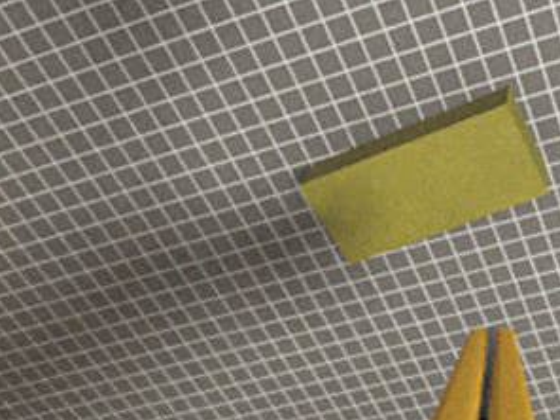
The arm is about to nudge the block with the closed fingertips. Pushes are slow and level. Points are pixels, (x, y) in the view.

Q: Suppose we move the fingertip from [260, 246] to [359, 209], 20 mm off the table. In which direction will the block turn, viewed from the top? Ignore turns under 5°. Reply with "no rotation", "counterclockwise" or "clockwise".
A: no rotation
